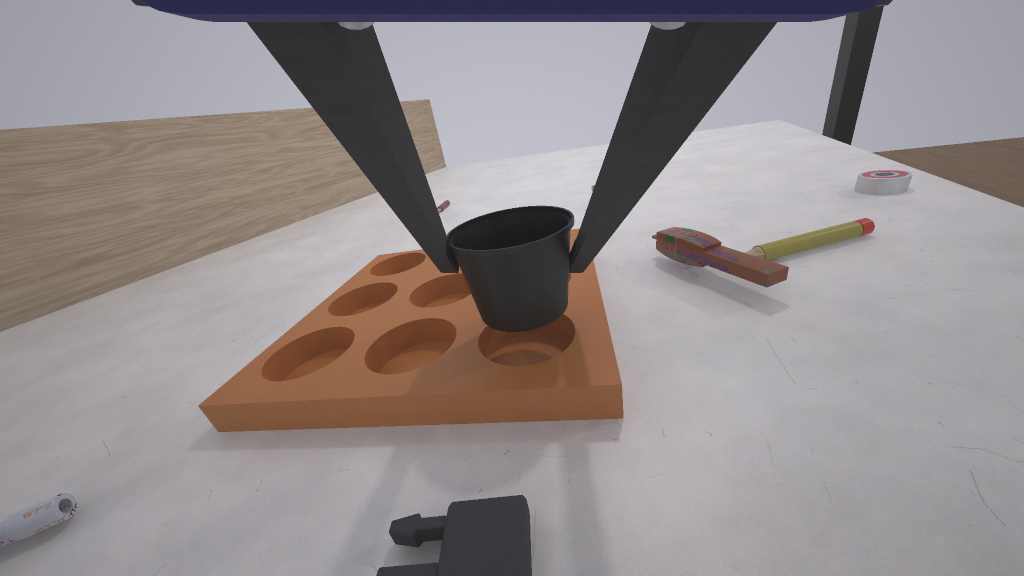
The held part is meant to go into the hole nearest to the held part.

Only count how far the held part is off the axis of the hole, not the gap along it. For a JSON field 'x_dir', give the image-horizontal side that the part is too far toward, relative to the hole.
right

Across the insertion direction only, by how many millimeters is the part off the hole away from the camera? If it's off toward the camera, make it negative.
+4 mm

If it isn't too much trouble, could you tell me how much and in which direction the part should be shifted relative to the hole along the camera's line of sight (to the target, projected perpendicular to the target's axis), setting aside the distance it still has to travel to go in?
4 mm toward the camera
